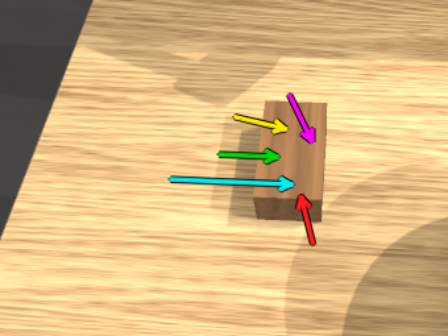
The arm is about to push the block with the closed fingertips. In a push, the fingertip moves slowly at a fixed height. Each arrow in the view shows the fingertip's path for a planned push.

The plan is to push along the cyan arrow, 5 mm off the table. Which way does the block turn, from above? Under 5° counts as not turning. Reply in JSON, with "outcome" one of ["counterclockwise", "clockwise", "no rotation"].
{"outcome": "counterclockwise"}

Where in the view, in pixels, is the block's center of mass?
[292, 160]

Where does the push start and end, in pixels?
From [171, 179] to [291, 184]
